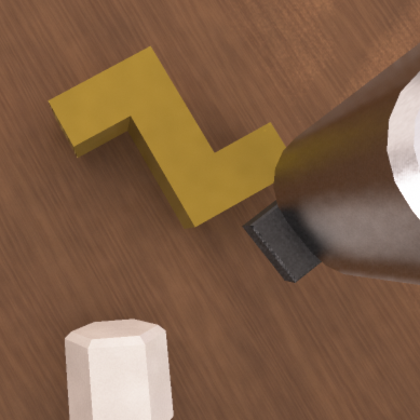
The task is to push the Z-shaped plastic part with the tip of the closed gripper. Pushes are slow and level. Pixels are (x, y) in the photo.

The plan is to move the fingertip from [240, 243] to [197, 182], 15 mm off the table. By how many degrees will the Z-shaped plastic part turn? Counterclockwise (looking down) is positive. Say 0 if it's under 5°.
0
